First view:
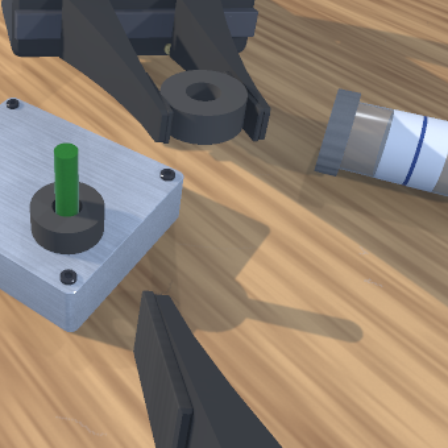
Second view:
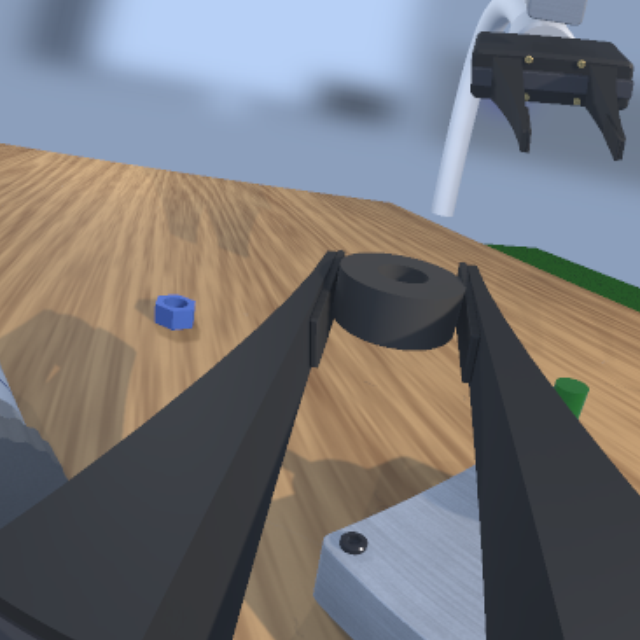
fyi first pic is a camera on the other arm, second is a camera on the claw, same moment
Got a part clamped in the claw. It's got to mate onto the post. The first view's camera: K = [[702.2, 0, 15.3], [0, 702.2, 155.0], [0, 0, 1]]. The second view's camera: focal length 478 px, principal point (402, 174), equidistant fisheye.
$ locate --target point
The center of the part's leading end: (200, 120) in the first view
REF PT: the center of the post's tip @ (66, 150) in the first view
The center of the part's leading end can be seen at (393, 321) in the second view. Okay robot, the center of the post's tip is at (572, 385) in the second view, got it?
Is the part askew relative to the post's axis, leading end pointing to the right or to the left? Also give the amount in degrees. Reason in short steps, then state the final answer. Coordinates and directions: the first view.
Leading end at (200, 120)
10 mm back along its center line: (203, 94)
If it were straight, that would be at (203, 95)
The difference has a component of 0.6 px to the left
At about 3.25 px/mm, that's 0.6 / 3.25 = 0.2 mm
Its top leans asin(0.2 / 10) = 1° that way, so its leading end points to the right
So: 1° right
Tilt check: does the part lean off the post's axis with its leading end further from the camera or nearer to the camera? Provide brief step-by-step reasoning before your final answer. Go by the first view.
If it were straight, the part would be seen about 53° from end-on
It's seen about 55° from end-on
Its top leans 55 - 53 = 2° further from the camera, so its leading end points nearer to the camera
So: Nearer
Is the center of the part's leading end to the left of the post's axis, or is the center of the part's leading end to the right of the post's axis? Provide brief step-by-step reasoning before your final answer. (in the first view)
Leading end at (200, 120), post at (66, 150)
Gap along the axis ≈ 8.5 mm
Pushed straight on, it lands at (197, 141)
Its miss has a component of 130.3 px to the right
Scale that way ≈ 3.04 px/mm
Offset = 130.3 / 3.04 = 42.9 mm
So: Right
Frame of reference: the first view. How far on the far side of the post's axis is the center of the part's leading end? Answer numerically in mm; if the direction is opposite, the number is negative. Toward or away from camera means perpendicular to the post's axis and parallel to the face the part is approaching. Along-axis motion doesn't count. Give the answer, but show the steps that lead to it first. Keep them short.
The first view: leading end at (200, 120), post at (66, 150)
The second view: leading end at (393, 321), post at (572, 385)
Let g be the gap along the axis, d the offset away from the first view's camera, and s the offset to the right in the first view
s ≈ 42.9 mm
In the first view it looks 9.0 mm out along the axis: 0.76 g + 0.64 d - 0.08 s = 9.0
In the second view it looks 0.9 mm out along the axis: 0.92 g - 0.38 d - 0.08 s = 0.9
Solving: g = 8.5 mm, d = 9.3 mm
So: 9.3
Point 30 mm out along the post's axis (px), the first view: (64, 76)
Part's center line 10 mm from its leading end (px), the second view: (402, 278)
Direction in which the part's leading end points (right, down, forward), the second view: [-0.20, 0.97, 0.11]
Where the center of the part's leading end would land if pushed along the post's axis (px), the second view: (385, 355)
